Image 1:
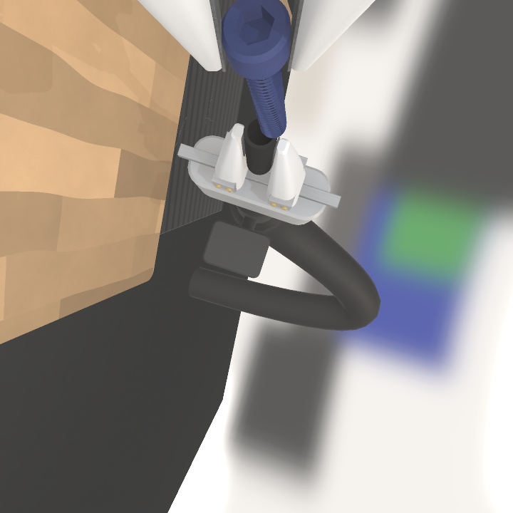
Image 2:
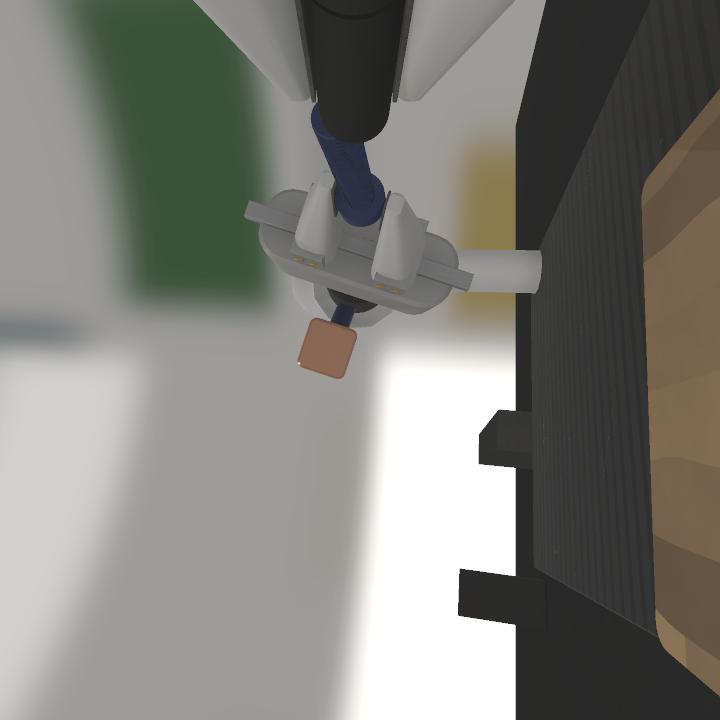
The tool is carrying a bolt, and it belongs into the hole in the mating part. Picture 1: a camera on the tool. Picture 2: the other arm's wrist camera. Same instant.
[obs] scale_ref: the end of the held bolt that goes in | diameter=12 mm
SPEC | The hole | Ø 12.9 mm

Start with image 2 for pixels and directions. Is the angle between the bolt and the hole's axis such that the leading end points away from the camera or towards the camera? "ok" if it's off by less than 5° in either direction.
ok
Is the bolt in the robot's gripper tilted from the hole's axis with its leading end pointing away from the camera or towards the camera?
Away
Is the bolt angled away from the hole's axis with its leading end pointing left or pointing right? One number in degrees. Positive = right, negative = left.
-7.8
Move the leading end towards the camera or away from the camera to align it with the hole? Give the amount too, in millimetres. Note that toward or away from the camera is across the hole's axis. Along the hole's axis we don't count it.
Towards, 2.1 mm
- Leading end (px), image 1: (273, 126)
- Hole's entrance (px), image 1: (260, 131)
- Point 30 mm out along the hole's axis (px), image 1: (262, 101)
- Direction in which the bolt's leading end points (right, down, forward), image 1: [0.15, 0.02, 0.99]
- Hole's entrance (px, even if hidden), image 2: (354, 108)
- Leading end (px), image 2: (332, 115)
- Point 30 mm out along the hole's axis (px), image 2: (354, 163)
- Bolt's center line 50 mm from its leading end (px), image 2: (358, 192)
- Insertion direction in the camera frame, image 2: [0.00, 0.00, -1.00]
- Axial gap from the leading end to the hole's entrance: 6.7 mm
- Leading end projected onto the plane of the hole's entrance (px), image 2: (331, 100)
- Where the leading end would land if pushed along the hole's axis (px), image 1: (272, 131)
